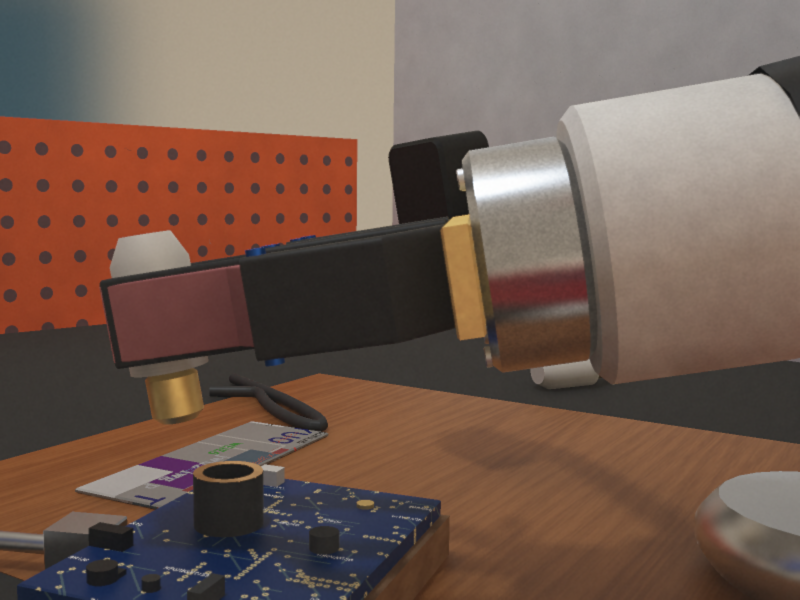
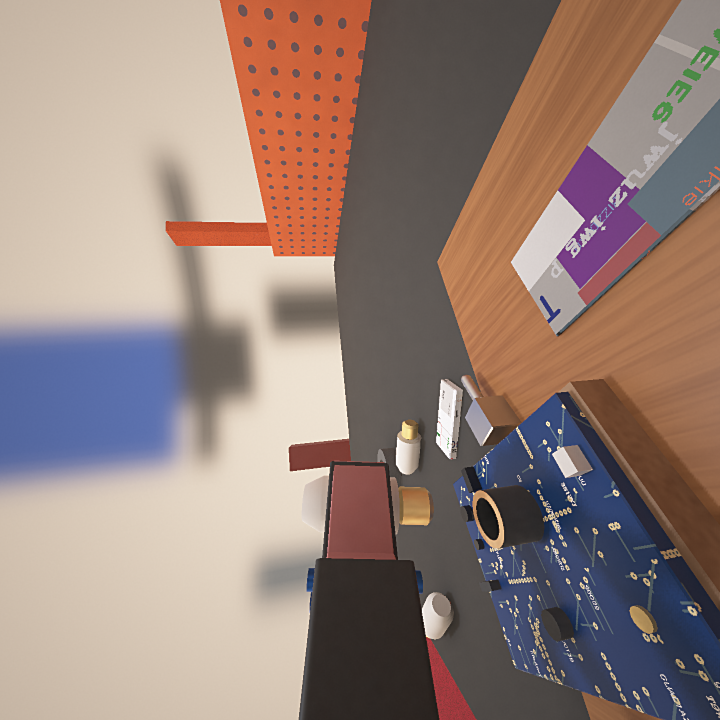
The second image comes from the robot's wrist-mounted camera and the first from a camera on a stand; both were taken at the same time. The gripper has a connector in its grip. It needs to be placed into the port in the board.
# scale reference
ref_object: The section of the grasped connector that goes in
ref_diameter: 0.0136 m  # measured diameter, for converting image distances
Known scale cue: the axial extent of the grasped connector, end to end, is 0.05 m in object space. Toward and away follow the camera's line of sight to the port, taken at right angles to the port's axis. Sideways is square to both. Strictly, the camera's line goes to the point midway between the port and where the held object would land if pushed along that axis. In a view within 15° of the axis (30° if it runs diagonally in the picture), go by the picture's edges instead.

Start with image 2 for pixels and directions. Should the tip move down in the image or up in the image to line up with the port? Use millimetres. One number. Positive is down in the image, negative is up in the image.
+7

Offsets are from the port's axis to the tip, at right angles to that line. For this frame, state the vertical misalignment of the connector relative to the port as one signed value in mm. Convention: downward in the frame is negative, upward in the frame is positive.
+7 mm

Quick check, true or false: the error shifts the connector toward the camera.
False

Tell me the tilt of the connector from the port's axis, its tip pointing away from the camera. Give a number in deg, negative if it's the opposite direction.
-4

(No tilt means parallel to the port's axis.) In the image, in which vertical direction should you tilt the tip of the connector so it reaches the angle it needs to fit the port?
Up

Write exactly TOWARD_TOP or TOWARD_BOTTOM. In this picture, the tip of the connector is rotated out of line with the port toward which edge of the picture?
TOWARD_BOTTOM

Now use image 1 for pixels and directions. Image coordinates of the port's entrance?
[228, 471]

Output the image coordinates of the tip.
[179, 419]

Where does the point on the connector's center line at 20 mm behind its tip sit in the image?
[165, 345]

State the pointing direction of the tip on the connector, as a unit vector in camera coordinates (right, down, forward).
[0.16, 0.98, 0.10]

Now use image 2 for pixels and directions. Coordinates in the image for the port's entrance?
[487, 518]

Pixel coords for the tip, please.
[430, 506]

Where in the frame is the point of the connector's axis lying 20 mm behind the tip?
[379, 504]

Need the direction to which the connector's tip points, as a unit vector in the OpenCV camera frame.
[1.00, 0.04, 0.03]

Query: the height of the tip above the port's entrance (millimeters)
16 mm

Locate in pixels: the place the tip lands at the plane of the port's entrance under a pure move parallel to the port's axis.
[467, 500]

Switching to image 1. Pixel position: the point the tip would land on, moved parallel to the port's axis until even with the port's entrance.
[180, 478]

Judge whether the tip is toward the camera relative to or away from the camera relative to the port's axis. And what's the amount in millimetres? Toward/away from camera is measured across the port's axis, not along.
toward, 4 mm

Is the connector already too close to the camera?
Yes

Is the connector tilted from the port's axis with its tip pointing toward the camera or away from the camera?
toward

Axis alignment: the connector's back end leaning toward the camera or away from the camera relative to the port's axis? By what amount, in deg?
away, 3°
